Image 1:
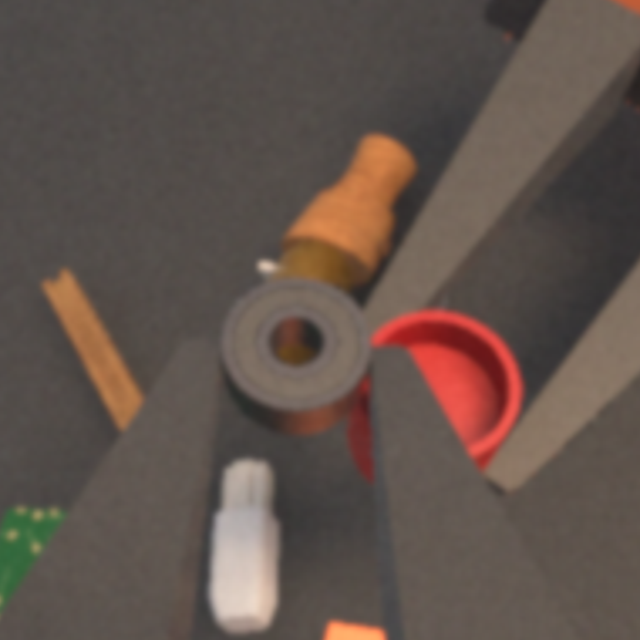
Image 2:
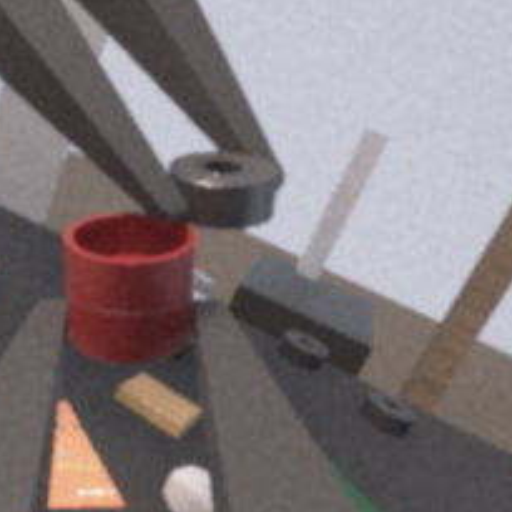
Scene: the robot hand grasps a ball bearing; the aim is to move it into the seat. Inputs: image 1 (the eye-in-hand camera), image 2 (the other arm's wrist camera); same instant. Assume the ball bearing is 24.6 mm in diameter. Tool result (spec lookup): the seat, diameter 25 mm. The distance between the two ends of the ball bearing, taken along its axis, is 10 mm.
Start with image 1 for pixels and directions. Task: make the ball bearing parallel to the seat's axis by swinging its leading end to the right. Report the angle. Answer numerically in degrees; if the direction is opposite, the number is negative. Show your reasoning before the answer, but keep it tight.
Leading end at (296, 368)
10 mm back along its center line: (296, 341)
If it were straight, that would be at (296, 342)
The difference has a component of 0.6 px to the left
At about 6.14 px/mm, that's 0.6 / 6.14 = 0.1 mm
Its tail end leans asin(0.1 / 10) = 1° that way, so its leading end points to the right
=> -1
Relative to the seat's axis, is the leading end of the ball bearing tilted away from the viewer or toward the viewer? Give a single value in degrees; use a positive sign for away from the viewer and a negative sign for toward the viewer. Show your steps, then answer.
If it were straight, the ball bearing would be seen about 26° from end-on
It's seen about 27° from end-on
Its tail end leans 27 - 26 = 1° away from the viewer, so its leading end points toward the viewer
=> -1
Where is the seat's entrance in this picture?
(438, 383)
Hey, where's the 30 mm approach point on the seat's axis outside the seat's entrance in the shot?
(467, 296)
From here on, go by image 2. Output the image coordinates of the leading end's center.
(219, 209)
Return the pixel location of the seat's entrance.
(130, 235)
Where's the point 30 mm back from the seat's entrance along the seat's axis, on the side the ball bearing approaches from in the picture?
(130, 91)
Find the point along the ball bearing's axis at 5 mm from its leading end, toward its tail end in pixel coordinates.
(221, 188)
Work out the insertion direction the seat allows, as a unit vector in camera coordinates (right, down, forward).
[0.00, 0.88, 0.48]
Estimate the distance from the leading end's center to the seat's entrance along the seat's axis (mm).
0.9 mm
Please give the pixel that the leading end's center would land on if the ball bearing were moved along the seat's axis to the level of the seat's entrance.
(219, 213)
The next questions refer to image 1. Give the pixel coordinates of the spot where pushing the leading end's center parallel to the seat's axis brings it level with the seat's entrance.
(295, 371)
